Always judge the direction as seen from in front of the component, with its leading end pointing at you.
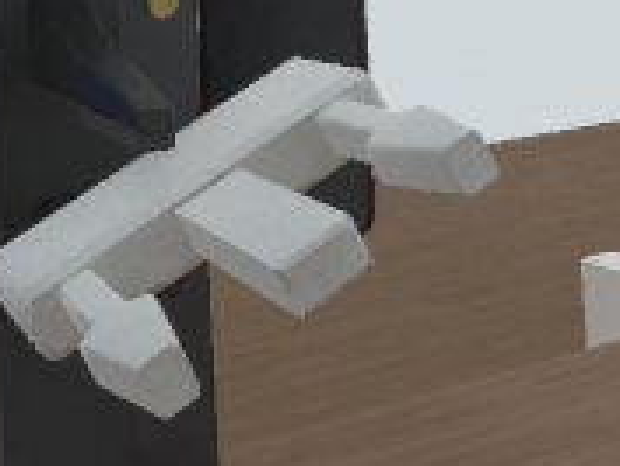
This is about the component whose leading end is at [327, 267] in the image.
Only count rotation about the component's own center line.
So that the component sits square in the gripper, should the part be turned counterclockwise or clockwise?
Clockwise
